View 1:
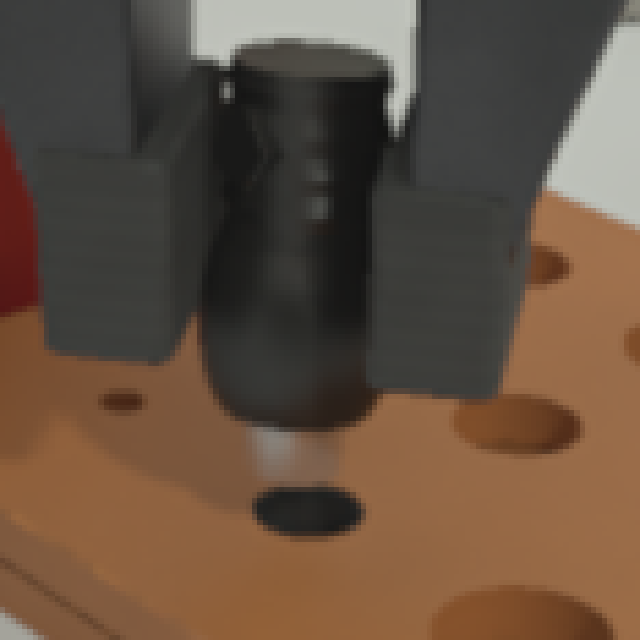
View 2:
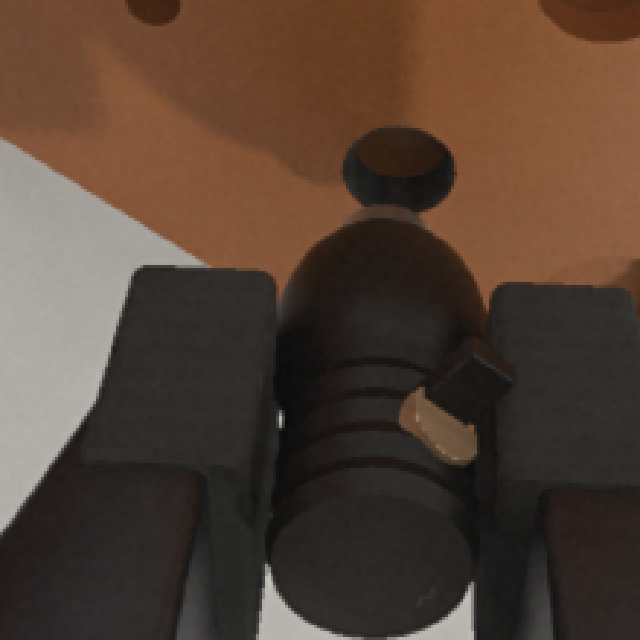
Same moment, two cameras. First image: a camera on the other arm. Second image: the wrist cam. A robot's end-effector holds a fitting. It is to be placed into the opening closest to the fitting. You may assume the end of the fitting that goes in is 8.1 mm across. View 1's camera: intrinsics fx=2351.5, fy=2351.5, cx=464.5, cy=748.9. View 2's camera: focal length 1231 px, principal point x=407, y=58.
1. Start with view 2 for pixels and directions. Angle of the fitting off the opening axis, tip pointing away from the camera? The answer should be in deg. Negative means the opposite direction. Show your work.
If it were straight, the fitting would be seen about 41° from end-on
It's seen about 35° from end-on
Its rear end leans 41 - 35 = 6° nearer to the camera, so its tip points further from the camera
Final answer: +6
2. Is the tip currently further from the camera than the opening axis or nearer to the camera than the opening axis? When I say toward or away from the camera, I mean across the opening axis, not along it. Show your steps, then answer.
View 2: tip at x=384, y=245, opening at x=399, y=172
View 1: tip at x=291, y=467, opening at x=308, y=510
Let g be the gap along the axis, d the offset away from view 2's camera, and s the offset to the right in view 2
s ≈ -0.9 mm
In view 2 it looks 5.8 mm out along the axis: 0.61 g + 0.79 d + 0.01 s = 5.8
In view 1 it looks 3.3 mm out along the axis: 0.87 g - 0.49 d - 0.08 s = 3.3
Solving: g = 5.5 mm, d = 3.1 mm
Final answer: further
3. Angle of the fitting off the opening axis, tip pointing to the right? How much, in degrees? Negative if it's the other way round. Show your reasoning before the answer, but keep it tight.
Tip at x=384, y=245
30 mm back along its center line: x=372, y=545
If it were straight, that would be at x=367, y=583
The difference has a component of 3.7 px to the right
At about 17.28 px/mm, that's 3.7 / 17.28 = 0.2 mm
Its rear end leans asin(0.2 / 30) = 0° that way
Final answer: 0
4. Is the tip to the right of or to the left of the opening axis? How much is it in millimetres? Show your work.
Tip at x=384, y=245, opening at x=399, y=172
Gap along the axis ≈ 5.5 mm
Pushed straight in, it lands at x=387, y=201
Its miss has a component of 10.7 px to the left
Scale that way ≈ 12.16 px/mm
Offset = 10.7 / 12.16 = 0.9 mm
Final answer: left, 0.9 mm
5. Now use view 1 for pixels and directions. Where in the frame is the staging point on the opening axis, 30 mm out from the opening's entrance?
x=317, y=153
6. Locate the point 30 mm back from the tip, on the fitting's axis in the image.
x=310, y=81
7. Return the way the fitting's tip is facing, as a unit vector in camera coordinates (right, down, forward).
[-0.08, 0.87, 0.48]
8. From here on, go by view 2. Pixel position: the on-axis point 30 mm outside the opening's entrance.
x=387, y=472
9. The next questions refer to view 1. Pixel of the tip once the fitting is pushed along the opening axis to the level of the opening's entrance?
x=290, y=527
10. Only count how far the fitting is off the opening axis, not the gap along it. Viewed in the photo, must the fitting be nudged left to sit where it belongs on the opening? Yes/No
No
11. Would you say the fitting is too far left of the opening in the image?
Yes
